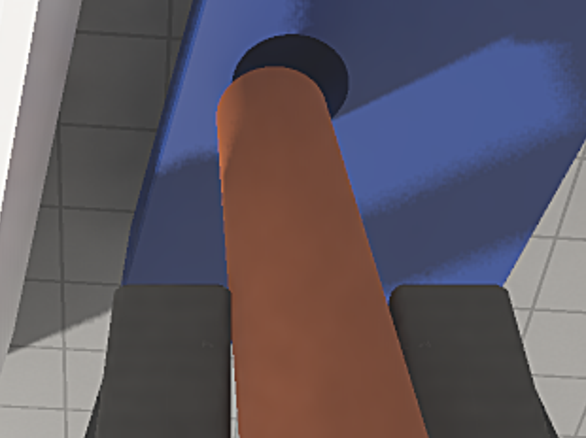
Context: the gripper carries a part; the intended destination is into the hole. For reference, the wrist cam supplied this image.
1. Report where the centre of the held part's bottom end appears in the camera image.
(271, 115)
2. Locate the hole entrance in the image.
(290, 85)
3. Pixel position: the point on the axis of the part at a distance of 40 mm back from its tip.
(326, 410)
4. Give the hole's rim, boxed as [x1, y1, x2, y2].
[232, 34, 348, 133]
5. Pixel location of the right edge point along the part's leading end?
(326, 109)
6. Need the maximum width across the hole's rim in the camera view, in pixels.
117 px
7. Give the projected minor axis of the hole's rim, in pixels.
99 px
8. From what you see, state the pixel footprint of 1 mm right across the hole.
8.5
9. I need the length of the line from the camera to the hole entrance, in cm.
9.8 cm
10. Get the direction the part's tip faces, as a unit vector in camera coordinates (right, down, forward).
[-0.06, -0.42, 0.91]
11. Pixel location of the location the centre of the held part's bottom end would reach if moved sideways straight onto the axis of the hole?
(291, 100)
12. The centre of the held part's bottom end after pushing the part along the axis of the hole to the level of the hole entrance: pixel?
(270, 99)
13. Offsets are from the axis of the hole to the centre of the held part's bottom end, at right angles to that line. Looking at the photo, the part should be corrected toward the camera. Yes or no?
Yes
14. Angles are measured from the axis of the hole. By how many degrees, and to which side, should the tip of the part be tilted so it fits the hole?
4° to the right
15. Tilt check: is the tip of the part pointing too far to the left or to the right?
left
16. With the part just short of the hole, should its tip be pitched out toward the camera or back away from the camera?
Out toward the camera
